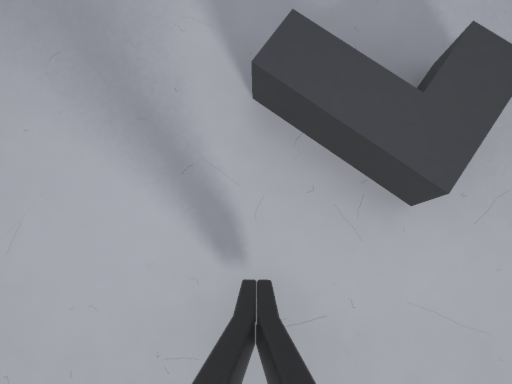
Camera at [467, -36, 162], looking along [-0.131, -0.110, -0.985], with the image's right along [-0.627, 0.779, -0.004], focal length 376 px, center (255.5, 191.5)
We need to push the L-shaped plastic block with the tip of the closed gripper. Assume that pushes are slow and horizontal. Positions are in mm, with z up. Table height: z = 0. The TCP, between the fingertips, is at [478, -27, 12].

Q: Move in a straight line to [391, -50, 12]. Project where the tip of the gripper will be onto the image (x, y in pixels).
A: [344, 95]

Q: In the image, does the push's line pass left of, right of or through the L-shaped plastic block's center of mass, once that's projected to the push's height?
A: Left of it

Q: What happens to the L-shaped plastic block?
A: It slides, and turns clockwise by about 25° (seen from above).

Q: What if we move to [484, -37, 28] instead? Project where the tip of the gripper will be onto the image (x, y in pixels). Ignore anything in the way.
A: [225, 294]

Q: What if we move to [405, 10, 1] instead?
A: [430, 212]

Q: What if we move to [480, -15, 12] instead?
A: [279, 318]

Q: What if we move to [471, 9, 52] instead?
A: [375, 371]

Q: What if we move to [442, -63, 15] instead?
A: [243, 165]

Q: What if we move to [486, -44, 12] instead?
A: [212, 282]

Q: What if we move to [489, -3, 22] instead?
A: [292, 368]
